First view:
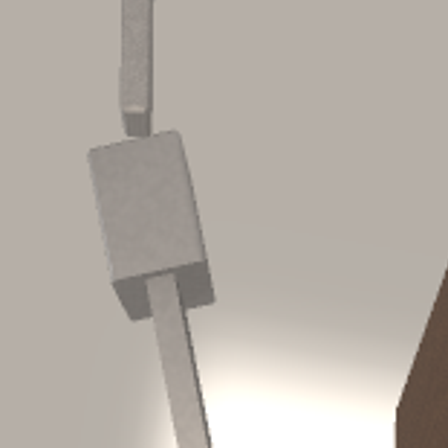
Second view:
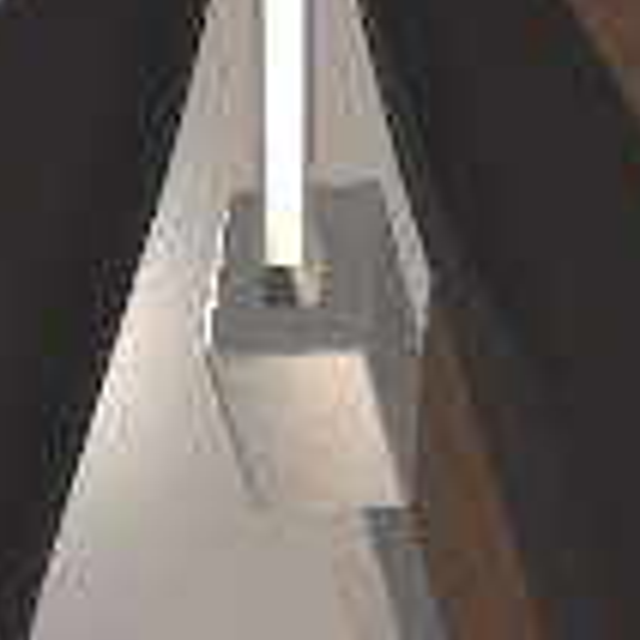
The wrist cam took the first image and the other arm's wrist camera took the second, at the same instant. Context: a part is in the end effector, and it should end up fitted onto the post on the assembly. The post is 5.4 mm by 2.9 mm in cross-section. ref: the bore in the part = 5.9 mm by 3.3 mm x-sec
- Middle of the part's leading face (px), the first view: (141, 166)
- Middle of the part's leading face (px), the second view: (294, 264)

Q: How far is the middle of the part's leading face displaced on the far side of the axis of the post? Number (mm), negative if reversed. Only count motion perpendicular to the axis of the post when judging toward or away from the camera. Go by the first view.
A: 1.3
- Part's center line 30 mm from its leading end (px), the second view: (387, 590)
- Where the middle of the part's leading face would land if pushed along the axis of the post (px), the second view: (294, 215)
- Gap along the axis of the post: 3.7 mm
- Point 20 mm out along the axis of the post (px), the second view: (286, 479)
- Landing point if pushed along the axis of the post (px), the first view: (141, 132)

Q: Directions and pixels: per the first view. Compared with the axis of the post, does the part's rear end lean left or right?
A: Right

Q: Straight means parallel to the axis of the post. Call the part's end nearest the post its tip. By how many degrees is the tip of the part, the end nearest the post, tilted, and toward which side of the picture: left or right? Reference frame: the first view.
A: 11° to the left
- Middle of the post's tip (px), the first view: (136, 125)
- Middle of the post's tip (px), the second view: (285, 234)

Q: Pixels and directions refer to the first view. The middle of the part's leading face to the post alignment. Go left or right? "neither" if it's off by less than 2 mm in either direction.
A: neither

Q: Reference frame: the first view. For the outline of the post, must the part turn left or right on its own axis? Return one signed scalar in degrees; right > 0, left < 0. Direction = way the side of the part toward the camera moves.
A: 4
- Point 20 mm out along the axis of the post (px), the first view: (133, 315)

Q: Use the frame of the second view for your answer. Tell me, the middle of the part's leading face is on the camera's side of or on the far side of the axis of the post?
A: Far side

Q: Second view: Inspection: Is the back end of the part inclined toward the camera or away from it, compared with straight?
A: The back end is inclined 2° away from the camera.
